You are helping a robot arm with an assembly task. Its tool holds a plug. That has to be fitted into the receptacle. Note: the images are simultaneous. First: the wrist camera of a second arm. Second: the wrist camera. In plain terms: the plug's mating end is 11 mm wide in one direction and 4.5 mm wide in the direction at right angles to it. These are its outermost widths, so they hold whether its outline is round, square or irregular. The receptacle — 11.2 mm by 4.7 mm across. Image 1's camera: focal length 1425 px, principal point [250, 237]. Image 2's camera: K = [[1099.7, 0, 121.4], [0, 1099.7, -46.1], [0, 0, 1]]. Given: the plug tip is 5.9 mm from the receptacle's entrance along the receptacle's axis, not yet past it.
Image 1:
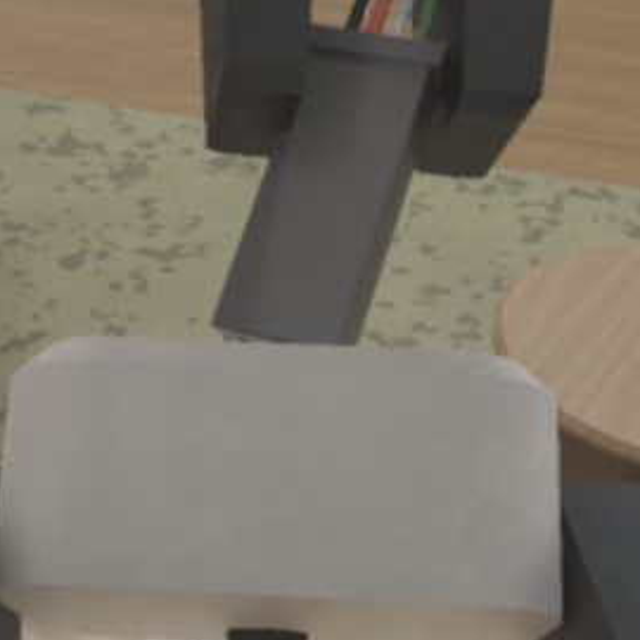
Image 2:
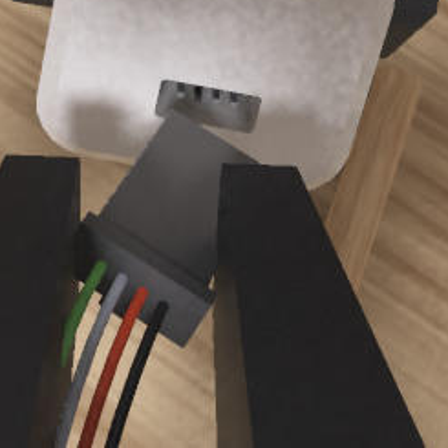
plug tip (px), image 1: [278, 349]
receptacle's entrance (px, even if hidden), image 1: [277, 416]
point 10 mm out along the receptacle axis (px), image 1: [283, 292]
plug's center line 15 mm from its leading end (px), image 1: [336, 179]
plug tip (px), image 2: [207, 151]
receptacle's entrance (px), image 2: [207, 106]
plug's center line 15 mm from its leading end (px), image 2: [170, 216]
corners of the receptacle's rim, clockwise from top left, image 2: [161, 78], [262, 97], [252, 134], [153, 115]
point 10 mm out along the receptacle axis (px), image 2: [210, 155]
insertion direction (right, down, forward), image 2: [0.04, -0.36, 0.93]
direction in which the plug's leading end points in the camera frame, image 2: [0.30, -0.24, 0.92]
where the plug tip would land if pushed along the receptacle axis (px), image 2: [205, 122]
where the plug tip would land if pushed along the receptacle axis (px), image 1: [275, 422]

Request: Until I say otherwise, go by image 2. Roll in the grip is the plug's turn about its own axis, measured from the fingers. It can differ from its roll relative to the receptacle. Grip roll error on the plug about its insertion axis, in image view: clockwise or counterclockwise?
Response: clockwise

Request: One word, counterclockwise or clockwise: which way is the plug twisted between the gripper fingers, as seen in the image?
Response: clockwise

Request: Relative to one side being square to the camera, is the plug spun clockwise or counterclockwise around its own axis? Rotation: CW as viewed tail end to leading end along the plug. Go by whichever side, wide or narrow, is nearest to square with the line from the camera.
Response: clockwise

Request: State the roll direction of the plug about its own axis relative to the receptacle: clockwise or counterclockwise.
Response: clockwise

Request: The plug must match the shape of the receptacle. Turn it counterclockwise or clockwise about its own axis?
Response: counterclockwise

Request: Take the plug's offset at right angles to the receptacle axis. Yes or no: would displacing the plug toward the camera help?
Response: Yes

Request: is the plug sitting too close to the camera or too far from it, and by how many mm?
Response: too far from the camera, 2.0 mm

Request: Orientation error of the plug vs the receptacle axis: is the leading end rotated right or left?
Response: right

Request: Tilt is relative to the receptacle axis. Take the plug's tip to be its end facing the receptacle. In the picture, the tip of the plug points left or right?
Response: right

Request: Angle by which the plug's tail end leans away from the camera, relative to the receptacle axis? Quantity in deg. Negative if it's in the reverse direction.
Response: -8

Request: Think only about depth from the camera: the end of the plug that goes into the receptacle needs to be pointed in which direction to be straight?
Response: Toward the camera
